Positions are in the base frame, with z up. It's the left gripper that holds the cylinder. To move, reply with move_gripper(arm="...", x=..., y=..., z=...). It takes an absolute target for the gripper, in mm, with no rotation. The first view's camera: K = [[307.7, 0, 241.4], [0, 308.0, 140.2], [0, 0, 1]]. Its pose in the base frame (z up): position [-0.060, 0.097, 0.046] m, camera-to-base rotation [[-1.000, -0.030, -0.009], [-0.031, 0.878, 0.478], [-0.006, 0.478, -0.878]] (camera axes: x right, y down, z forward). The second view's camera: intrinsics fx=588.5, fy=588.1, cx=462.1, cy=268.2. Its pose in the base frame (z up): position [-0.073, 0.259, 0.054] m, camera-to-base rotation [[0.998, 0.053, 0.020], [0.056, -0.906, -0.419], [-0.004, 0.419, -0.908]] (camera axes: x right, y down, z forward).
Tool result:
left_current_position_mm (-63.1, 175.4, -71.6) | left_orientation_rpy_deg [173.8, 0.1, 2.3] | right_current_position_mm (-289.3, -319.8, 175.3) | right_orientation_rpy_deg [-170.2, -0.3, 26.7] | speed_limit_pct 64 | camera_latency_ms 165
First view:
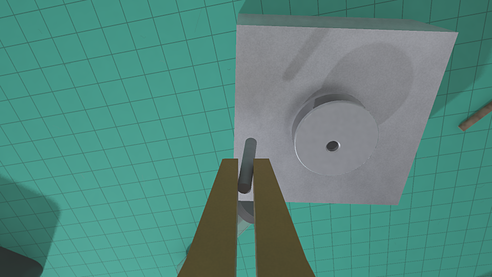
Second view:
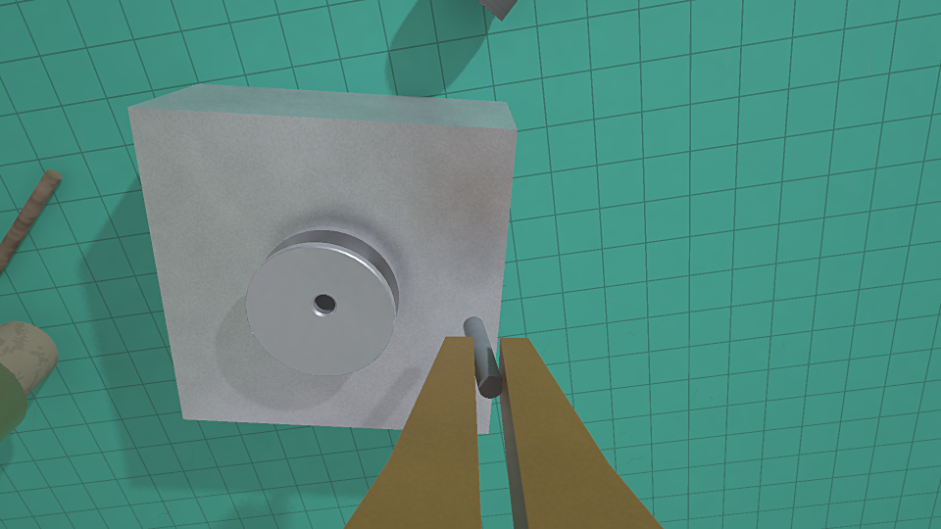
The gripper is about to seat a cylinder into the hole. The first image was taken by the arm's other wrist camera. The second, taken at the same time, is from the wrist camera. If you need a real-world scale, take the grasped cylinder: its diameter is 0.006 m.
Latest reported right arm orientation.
[-170.2, -0.3, 26.7]

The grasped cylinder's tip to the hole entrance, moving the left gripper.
move_gripper(arm="left", x=-106.4, y=178.1, z=-74.4)

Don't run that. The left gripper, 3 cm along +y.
move_gripper(arm="left", x=-63.1, y=205.4, z=-71.6)
